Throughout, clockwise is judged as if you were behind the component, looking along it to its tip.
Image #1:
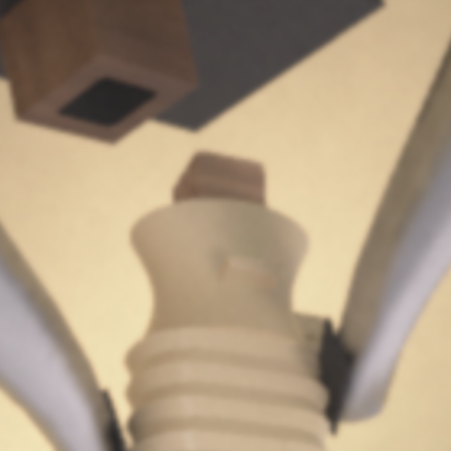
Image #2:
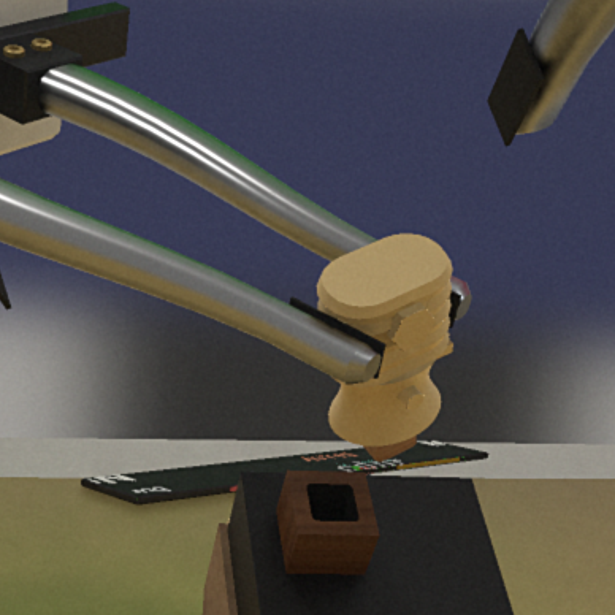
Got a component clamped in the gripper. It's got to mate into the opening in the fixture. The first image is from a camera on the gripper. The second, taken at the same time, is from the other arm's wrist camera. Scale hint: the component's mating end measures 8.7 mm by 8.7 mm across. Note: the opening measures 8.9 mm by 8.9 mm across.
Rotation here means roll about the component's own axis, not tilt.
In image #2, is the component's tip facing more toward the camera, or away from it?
away

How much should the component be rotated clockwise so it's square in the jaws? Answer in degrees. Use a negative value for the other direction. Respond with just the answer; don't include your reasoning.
-23
